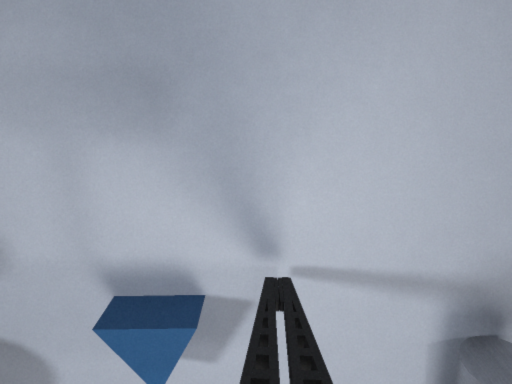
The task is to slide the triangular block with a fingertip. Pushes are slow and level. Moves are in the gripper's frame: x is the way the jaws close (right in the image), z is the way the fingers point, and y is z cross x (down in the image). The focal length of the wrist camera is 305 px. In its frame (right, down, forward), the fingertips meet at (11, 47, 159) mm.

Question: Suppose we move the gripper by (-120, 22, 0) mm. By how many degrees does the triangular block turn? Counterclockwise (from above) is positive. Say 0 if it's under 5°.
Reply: 0
